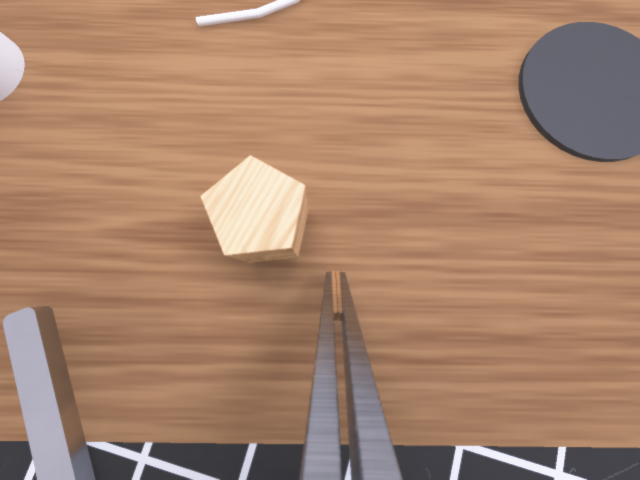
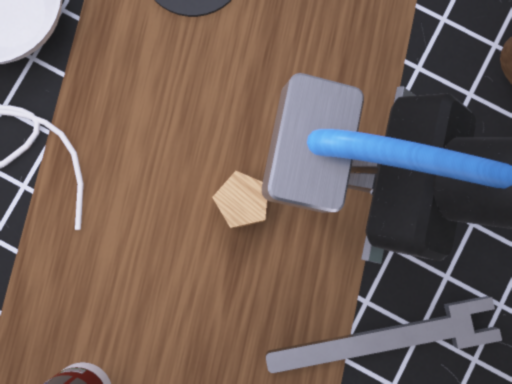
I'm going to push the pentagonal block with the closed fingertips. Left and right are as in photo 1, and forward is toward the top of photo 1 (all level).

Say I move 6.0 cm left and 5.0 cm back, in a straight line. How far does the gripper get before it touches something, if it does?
All the way
